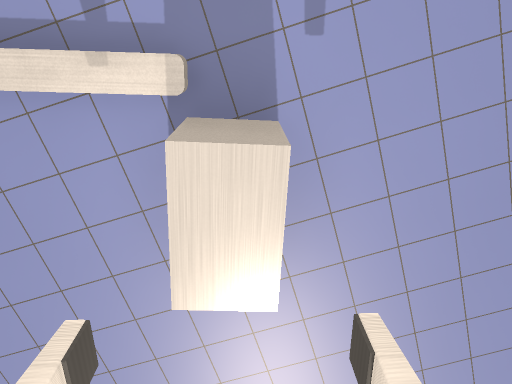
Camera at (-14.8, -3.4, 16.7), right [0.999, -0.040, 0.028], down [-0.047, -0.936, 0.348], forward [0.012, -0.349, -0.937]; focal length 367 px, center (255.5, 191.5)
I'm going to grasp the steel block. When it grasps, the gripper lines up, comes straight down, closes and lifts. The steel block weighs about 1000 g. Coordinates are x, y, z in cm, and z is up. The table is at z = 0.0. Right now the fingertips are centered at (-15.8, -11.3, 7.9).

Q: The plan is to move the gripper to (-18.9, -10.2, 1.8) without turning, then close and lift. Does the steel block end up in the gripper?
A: No.

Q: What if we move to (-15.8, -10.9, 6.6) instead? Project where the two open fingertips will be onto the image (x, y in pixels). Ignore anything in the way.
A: (107, 303) and (342, 298)

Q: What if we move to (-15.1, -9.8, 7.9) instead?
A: (110, 300) and (378, 294)

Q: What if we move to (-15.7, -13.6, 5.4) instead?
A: (133, 342) and (333, 337)
